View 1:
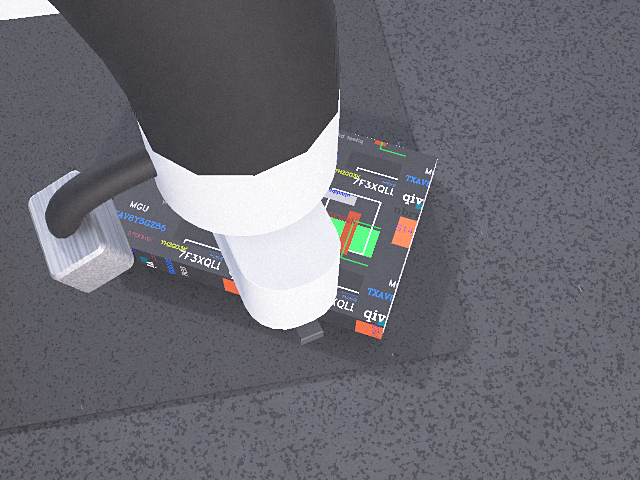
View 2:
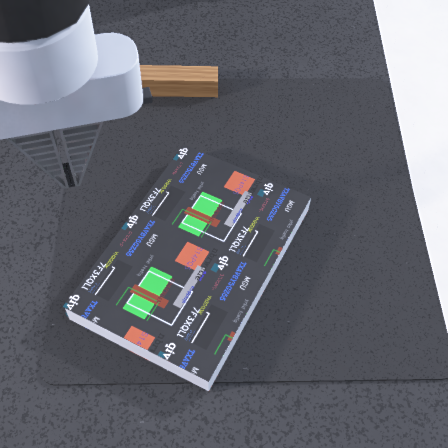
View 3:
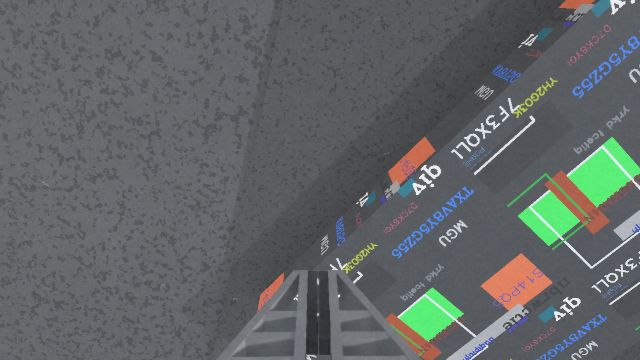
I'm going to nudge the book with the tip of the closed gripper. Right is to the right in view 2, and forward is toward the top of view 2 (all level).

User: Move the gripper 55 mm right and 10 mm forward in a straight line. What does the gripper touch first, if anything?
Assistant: Nothing
